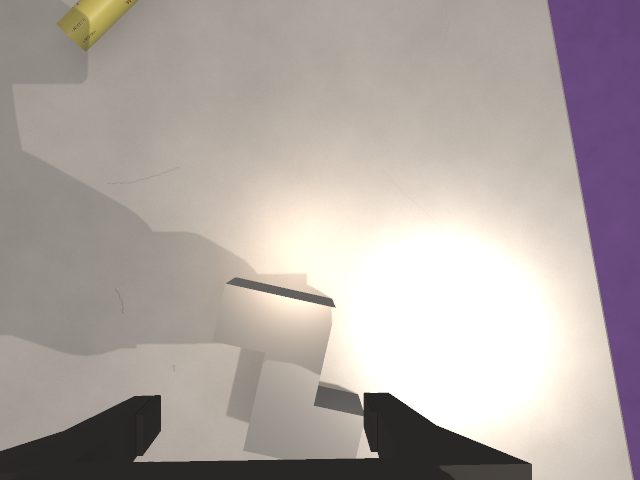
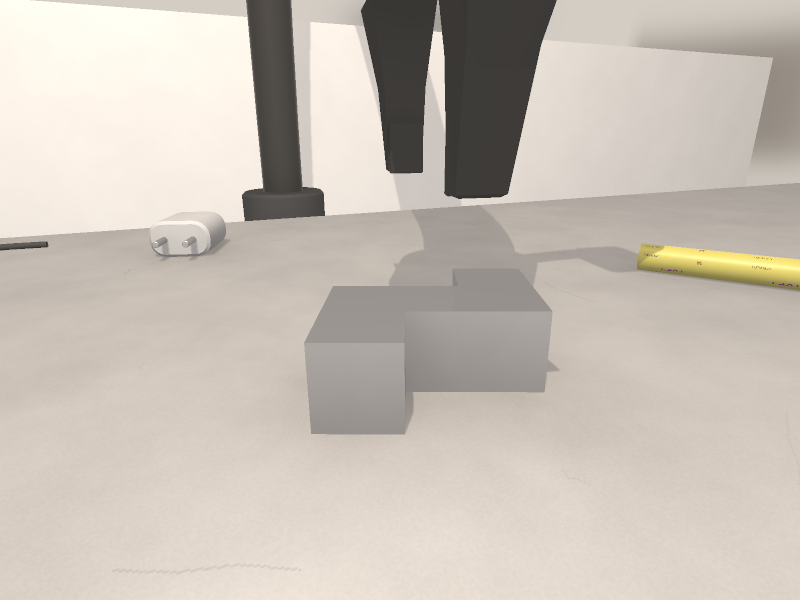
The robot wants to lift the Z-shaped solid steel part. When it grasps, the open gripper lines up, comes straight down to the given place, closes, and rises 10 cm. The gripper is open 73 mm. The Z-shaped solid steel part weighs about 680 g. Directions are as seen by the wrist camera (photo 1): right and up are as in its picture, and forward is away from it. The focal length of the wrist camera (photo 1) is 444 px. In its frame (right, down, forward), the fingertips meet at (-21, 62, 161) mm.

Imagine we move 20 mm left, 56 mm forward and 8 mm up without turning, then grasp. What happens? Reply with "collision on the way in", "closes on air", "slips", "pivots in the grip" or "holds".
collision on the way in

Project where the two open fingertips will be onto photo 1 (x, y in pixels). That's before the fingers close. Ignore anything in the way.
(162, 351) and (312, 350)

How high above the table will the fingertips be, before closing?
8 mm

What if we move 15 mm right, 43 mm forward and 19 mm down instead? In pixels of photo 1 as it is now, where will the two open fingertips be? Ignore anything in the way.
(227, 416) and (386, 414)

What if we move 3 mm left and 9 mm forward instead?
(161, 403) and (353, 401)

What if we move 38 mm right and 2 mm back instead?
(265, 415) and (469, 412)

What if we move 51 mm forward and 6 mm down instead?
(199, 383) and (353, 381)

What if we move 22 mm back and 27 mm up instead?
(135, 353) and (370, 351)
